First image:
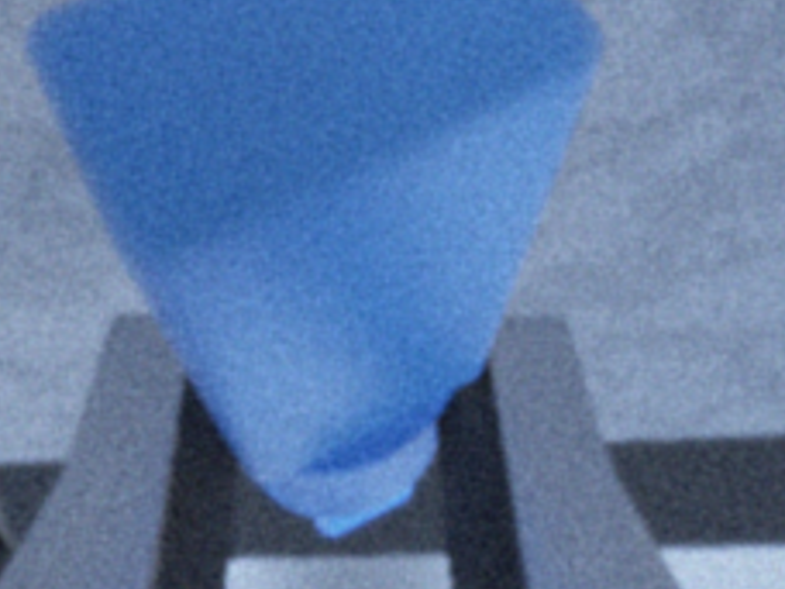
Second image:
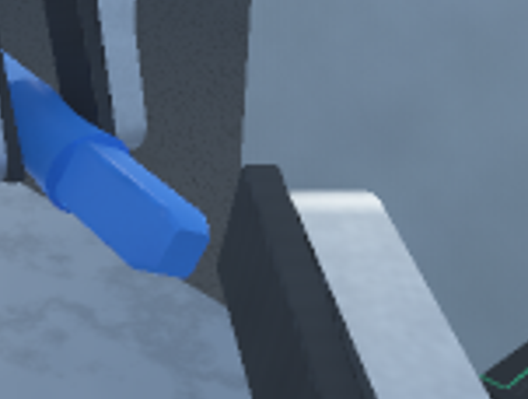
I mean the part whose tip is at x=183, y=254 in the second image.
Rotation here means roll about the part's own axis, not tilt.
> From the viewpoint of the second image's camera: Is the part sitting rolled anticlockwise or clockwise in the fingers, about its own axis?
clockwise
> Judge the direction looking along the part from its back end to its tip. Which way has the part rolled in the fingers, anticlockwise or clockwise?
anticlockwise
